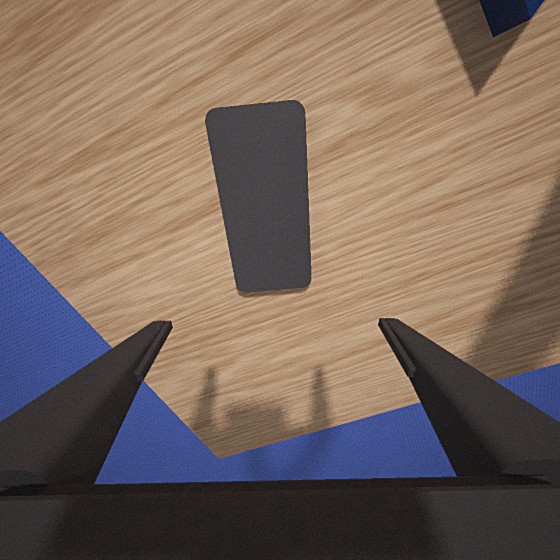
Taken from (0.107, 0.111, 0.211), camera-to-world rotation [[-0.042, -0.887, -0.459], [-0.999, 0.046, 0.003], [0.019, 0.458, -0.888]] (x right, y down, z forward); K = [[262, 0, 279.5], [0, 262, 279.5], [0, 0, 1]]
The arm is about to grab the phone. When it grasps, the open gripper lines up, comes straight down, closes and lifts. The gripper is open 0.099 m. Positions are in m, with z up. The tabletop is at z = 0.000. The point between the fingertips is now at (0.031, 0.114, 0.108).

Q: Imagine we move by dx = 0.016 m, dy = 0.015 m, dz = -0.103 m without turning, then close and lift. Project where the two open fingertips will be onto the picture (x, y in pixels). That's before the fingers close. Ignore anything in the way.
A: (193, 229) and (317, 229)

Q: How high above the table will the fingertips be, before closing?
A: 0.005 m

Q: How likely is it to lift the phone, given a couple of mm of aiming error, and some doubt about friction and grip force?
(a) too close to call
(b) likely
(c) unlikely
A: b
